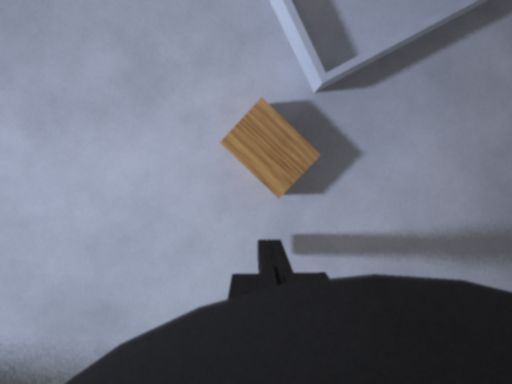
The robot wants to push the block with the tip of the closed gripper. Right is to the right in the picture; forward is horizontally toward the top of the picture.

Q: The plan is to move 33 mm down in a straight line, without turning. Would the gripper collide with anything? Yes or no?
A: Yes
